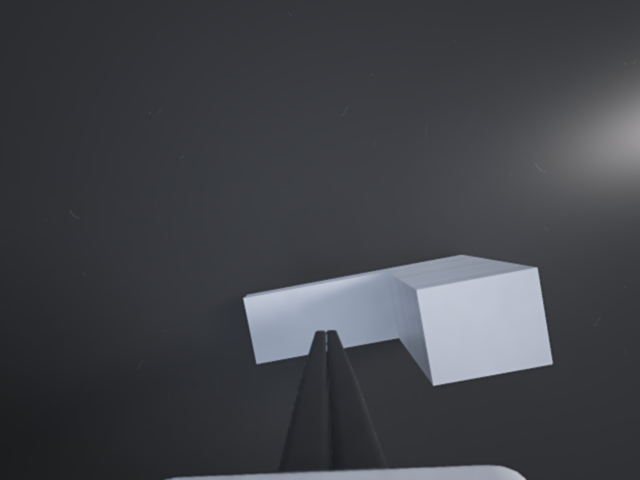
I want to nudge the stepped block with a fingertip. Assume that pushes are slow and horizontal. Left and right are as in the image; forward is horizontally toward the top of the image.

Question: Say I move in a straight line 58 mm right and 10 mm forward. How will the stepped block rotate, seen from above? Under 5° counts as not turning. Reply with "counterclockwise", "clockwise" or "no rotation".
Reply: no rotation

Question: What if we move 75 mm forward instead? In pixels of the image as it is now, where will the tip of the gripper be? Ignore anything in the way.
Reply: [326, 197]

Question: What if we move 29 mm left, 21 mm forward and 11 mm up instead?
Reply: [268, 305]
